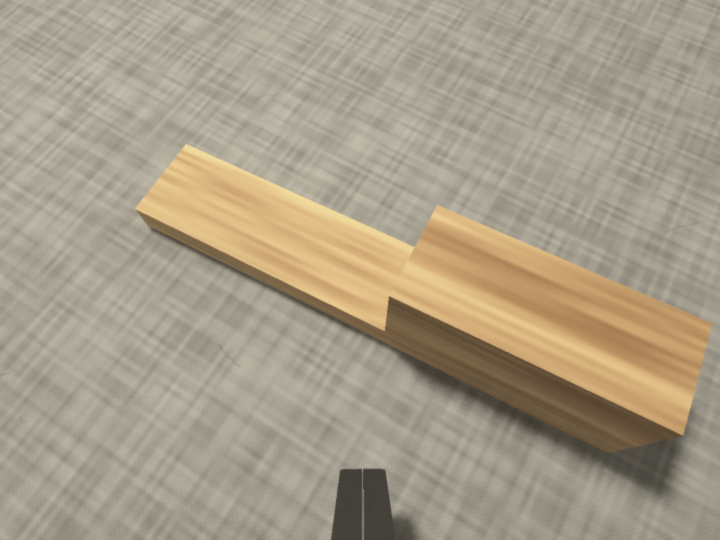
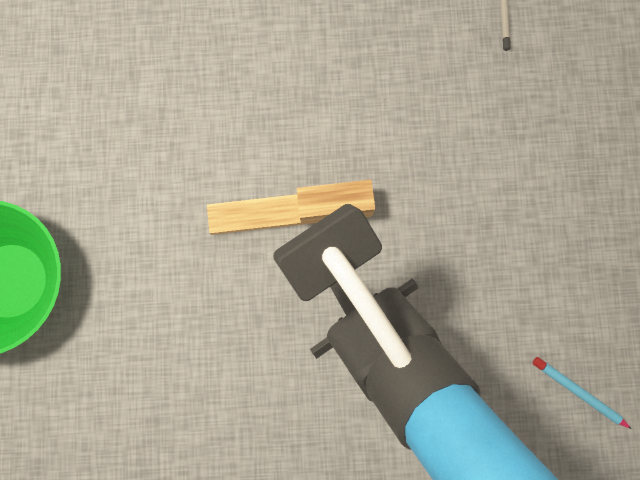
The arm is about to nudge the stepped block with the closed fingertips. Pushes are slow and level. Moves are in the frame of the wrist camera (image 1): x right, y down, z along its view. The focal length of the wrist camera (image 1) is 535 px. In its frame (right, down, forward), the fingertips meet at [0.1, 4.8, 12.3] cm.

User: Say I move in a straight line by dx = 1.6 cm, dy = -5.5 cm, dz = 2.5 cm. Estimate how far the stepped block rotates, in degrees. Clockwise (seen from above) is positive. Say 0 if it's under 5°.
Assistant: 22
